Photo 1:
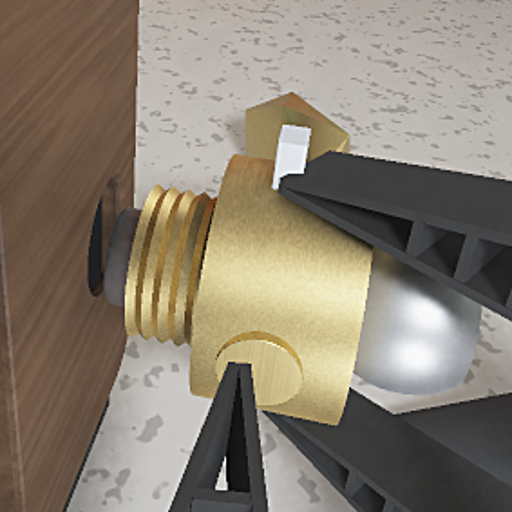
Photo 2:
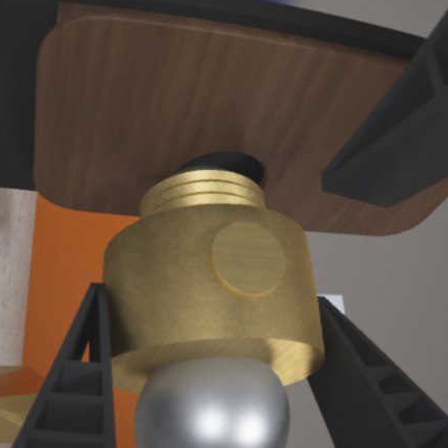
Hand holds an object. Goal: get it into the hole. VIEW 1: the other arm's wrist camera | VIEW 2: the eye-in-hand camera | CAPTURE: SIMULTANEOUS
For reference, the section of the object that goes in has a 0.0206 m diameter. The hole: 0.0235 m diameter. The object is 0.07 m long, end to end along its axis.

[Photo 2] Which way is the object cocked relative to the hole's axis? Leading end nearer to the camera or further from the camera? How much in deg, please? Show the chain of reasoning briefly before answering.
Leading end at [200, 188]
50 mm back along its center line: [211, 379]
If it were straight, that would be at [211, 379]
The difference has a component of 0.0 px nearer to the camera
At about 1.11 px/mm, that's 0.0 / 1.11 = 0.0 mm
Its back end leans asin(0.0 / 50) = 0° that way
So: 0°
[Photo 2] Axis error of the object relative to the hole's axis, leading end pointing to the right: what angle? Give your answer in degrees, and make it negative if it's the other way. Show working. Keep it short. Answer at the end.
Leading end at [200, 188]
50 mm back along its center line: [211, 379]
If it were straight, that would be at [211, 379]
The difference has a component of 0.0 px to the right
At about 4.62 px/mm, that's 0.0 / 4.62 = 0.0 mm
Its back end leans asin(0.0 / 50) = 0° that way
So: 0
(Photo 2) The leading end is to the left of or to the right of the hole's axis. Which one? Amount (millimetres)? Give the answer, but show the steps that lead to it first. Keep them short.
Leading end at [200, 188], hole at [220, 181]
Gap along the axis ≈ 2.0 mm
Pushed straight in, it lands at [200, 182]
Its miss has a component of 20.3 px to the left
Scale that way ≈ 3.77 px/mm
Offset = 20.3 / 3.77 = 5.4 mm
So: left, 5.4 mm
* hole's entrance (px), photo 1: [107, 235]
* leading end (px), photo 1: [117, 255]
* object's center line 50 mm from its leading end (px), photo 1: [360, 299]
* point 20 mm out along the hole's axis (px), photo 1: [202, 252]
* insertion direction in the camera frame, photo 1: [-0.97, -0.16, 0.18]
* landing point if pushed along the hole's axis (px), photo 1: [108, 253]
